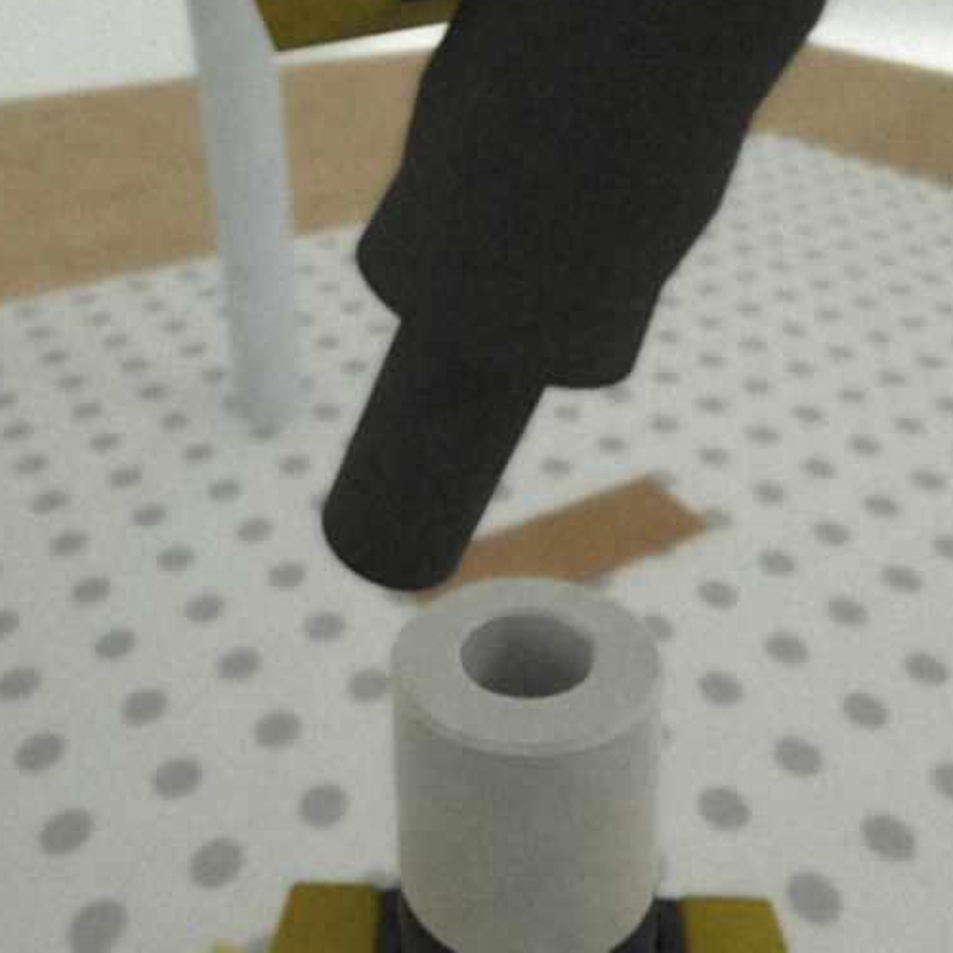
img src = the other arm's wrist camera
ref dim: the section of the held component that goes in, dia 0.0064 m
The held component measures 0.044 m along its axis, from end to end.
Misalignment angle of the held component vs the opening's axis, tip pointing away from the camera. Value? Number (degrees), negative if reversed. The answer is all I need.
10
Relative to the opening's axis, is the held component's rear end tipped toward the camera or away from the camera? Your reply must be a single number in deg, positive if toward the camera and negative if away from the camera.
10
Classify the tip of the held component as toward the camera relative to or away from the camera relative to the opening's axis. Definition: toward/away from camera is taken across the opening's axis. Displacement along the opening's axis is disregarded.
toward
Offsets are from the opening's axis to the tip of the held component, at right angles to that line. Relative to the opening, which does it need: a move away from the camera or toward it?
away
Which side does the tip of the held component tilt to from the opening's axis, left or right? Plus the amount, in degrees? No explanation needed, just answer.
left, 22 degrees
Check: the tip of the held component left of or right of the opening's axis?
left
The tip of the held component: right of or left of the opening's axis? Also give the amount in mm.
left, 7 mm
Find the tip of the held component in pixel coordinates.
[389, 538]
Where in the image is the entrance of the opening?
[526, 649]
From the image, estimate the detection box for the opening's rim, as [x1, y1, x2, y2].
[459, 610, 592, 694]
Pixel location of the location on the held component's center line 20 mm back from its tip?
[576, 124]
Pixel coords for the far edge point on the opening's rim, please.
[521, 610]
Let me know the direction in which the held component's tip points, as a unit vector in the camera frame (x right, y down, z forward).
[-0.37, 0.85, 0.39]
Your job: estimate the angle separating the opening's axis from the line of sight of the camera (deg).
54 degrees
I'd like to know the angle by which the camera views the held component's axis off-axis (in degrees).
52 degrees
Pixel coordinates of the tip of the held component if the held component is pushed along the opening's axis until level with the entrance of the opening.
[399, 768]
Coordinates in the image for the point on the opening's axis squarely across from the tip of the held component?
[525, 449]
